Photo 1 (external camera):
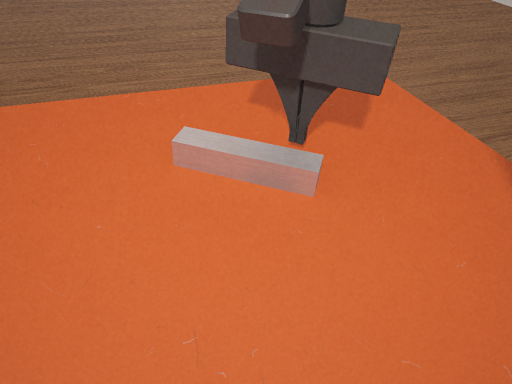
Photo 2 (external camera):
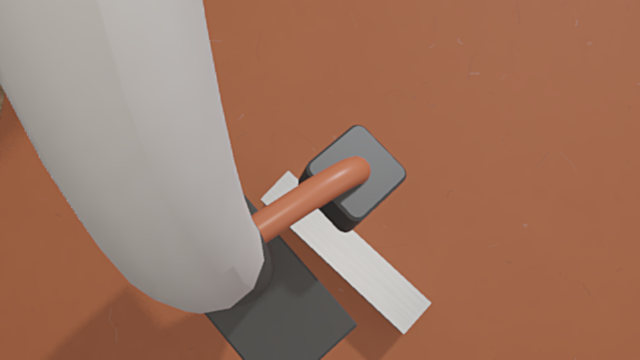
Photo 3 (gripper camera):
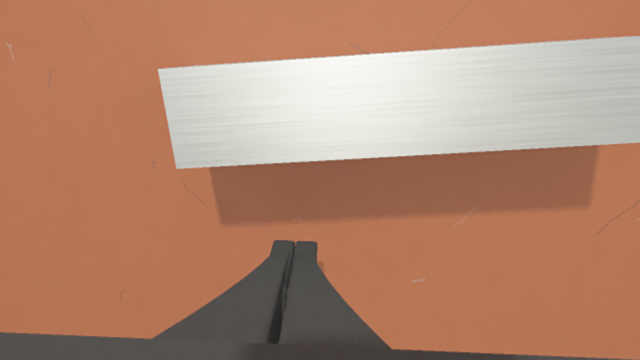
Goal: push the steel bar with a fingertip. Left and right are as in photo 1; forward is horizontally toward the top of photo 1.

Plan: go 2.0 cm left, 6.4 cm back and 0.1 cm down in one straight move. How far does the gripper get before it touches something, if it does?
About 3.1 cm
